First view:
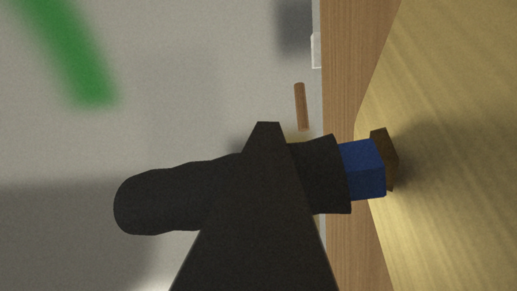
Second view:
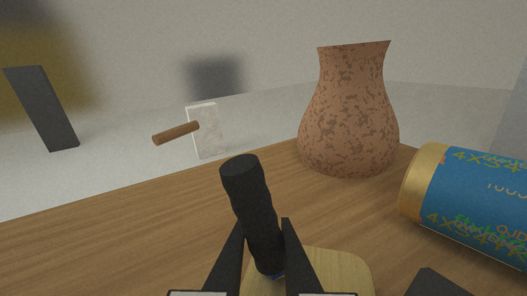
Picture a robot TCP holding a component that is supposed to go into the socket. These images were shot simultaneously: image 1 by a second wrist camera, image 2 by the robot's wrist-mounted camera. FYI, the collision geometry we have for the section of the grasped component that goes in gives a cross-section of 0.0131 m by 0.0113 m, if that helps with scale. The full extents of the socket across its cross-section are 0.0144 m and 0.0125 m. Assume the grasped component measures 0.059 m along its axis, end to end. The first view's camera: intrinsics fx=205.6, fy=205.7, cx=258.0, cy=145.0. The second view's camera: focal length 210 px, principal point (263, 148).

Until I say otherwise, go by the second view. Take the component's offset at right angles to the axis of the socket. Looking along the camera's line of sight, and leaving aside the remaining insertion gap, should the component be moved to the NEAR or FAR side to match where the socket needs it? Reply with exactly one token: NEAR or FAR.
FAR
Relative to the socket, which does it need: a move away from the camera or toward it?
away
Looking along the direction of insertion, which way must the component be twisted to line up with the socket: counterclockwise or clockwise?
clockwise
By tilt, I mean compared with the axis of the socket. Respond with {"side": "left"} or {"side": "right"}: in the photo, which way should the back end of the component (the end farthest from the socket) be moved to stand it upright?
{"side": "right"}
